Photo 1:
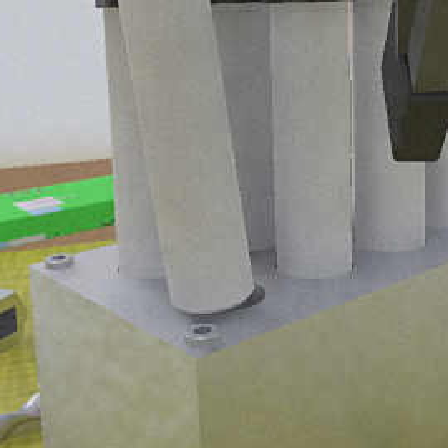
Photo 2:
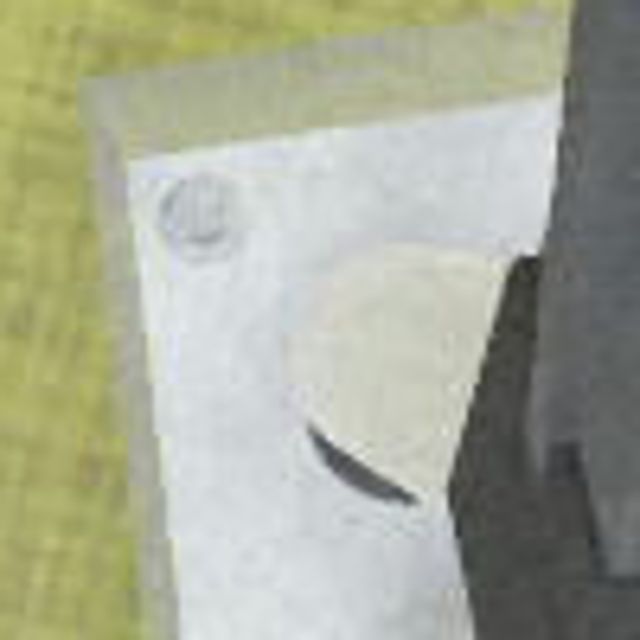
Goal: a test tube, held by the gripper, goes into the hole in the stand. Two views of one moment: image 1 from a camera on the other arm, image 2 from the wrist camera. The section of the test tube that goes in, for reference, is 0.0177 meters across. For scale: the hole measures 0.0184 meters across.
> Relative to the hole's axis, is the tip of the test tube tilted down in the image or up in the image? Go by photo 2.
Down
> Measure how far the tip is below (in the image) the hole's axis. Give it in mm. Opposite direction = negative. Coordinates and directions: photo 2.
-4
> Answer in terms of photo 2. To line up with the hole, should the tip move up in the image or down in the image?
Down
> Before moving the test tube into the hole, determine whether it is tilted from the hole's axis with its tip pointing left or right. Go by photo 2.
Left
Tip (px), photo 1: [213, 297]
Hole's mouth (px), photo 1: [224, 294]
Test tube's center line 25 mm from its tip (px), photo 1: [194, 183]
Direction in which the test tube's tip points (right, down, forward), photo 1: [0.14, 0.97, 0.19]
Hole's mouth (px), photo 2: [416, 395]
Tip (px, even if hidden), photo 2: [393, 351]
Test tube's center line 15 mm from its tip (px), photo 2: [437, 369]
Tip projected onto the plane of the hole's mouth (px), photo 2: [391, 349]
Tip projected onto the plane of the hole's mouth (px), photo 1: [213, 302]
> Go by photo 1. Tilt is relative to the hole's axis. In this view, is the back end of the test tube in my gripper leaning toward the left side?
Yes
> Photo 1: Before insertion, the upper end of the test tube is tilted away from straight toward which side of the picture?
Left
